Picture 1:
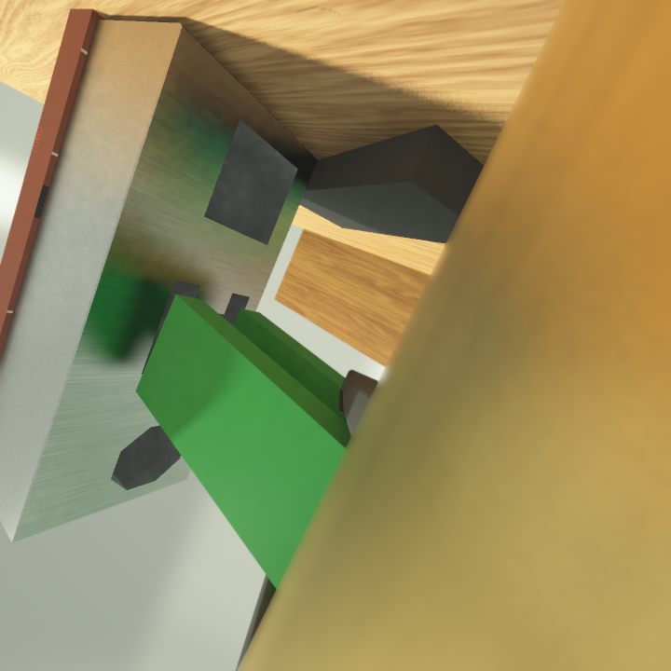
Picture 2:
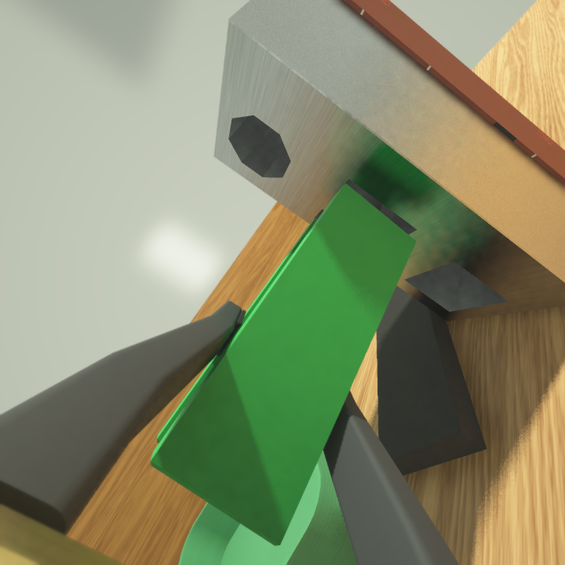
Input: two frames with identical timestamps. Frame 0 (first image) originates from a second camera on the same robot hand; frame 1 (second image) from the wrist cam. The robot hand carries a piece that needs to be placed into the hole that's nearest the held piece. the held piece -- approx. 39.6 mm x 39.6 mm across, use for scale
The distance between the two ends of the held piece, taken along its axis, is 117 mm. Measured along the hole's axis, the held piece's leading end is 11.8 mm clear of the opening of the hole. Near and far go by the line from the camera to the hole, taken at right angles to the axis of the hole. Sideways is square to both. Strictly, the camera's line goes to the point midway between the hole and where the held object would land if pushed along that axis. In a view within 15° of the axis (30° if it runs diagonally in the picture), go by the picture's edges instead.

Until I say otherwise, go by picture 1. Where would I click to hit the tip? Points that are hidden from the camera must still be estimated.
(202, 347)
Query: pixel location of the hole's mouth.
(200, 331)
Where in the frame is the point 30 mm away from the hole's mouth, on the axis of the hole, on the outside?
(246, 364)
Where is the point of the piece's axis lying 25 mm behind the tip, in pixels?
(236, 381)
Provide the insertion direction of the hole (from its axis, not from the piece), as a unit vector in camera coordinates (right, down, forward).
[-0.78, -0.43, 0.45]
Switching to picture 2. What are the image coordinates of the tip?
(356, 232)
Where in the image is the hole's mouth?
(360, 223)
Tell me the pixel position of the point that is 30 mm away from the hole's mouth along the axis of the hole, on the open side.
(336, 267)
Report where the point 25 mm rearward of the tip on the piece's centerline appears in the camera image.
(334, 269)
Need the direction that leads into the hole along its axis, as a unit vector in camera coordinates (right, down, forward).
[0.48, -0.80, 0.35]
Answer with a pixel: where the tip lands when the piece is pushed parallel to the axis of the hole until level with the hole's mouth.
(365, 215)
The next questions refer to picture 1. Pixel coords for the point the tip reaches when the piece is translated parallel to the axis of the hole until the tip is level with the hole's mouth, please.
(185, 334)
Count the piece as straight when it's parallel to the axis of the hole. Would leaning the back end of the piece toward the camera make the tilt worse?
Yes
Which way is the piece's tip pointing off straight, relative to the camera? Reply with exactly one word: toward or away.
away
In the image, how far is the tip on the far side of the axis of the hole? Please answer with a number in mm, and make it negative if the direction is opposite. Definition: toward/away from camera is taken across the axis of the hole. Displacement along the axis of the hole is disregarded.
-6
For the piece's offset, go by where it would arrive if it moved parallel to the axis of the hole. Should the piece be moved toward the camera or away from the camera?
away from the camera
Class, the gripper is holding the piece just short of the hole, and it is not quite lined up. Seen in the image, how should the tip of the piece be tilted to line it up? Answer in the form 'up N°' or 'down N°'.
down 6°
